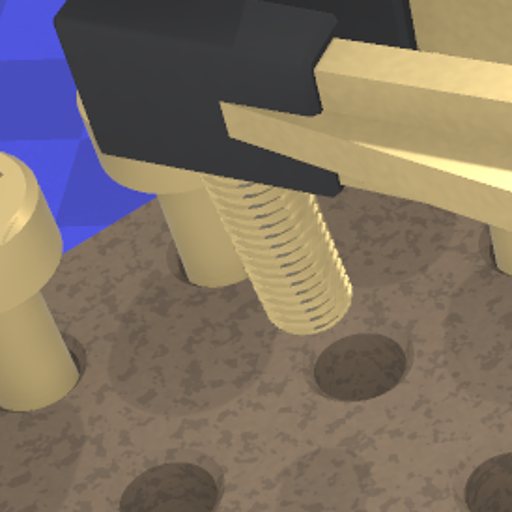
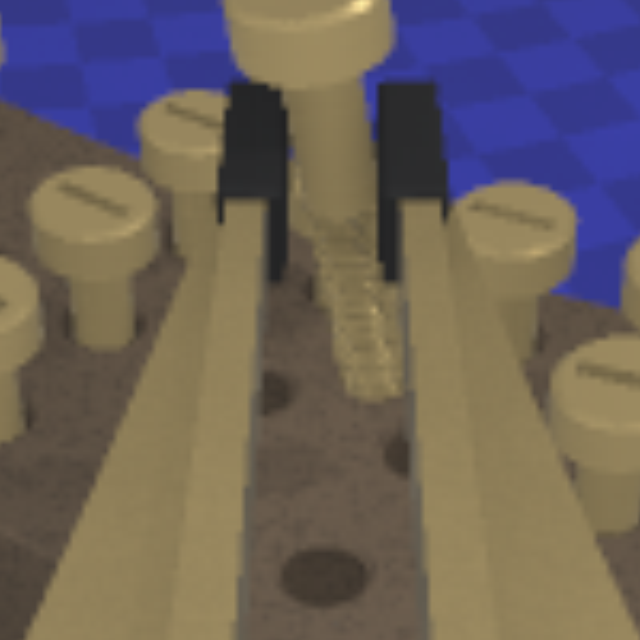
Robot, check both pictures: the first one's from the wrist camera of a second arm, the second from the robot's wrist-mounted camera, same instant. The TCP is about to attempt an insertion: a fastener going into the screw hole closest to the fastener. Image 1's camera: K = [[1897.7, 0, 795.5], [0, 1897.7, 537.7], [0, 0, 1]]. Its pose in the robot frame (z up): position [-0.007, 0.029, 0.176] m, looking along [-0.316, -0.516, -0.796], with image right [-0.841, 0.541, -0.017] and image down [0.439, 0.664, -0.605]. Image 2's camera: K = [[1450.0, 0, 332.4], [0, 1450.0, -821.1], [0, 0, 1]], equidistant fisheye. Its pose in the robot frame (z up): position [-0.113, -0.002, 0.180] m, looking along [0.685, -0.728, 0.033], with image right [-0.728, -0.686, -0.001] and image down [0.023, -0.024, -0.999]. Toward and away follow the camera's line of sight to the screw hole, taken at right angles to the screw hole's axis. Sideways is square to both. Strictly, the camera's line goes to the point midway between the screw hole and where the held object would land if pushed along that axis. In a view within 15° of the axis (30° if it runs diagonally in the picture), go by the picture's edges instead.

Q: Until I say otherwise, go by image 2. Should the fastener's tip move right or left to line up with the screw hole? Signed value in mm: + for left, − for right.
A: -5.0
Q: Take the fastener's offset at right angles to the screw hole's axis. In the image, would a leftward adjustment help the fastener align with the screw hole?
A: No
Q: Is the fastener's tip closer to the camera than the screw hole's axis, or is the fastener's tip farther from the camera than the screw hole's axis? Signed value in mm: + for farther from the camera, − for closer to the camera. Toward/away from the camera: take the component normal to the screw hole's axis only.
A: -0.6
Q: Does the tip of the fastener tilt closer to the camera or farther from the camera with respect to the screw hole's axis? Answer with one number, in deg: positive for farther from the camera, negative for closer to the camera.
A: +1
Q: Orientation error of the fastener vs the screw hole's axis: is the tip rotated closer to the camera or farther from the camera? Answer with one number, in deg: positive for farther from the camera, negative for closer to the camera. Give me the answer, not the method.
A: +1
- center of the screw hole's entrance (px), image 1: [358, 359]
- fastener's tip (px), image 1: [309, 300]
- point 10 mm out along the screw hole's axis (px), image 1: [336, 285]
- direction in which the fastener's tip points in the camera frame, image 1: [0.04, 0.49, 0.87]
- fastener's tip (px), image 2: [378, 378]
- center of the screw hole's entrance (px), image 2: [422, 448]
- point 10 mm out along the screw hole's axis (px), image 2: [425, 393]
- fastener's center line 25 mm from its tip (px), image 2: [347, 219]
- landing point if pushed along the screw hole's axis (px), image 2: [377, 450]
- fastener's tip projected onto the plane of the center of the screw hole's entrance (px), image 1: [340, 399]
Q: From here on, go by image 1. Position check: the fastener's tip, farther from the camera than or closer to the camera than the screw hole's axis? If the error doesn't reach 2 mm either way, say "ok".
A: closer
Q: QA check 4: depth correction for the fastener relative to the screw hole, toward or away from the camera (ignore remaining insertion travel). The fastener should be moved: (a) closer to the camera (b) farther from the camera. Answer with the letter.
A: b
